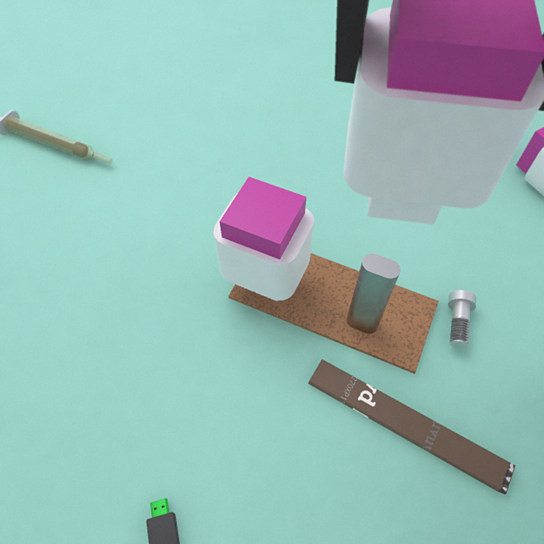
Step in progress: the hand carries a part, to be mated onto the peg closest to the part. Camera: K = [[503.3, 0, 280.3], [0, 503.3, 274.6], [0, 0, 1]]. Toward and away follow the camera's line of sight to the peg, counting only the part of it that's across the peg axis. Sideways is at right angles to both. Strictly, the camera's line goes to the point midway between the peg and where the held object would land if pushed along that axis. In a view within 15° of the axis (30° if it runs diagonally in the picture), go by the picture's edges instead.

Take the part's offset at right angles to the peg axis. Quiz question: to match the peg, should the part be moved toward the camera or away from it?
Away from it
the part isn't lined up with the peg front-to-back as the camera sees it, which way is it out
forward, toward the camera
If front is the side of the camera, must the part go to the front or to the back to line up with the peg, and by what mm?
To the back, 16 mm.
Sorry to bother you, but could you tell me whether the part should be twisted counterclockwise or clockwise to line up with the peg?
Clockwise
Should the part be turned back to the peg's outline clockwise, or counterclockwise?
clockwise
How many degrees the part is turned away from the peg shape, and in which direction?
16° counterclockwise
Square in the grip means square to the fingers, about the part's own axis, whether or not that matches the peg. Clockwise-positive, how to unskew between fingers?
+4°
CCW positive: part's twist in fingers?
+4°
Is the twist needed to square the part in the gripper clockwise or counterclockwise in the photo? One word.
clockwise
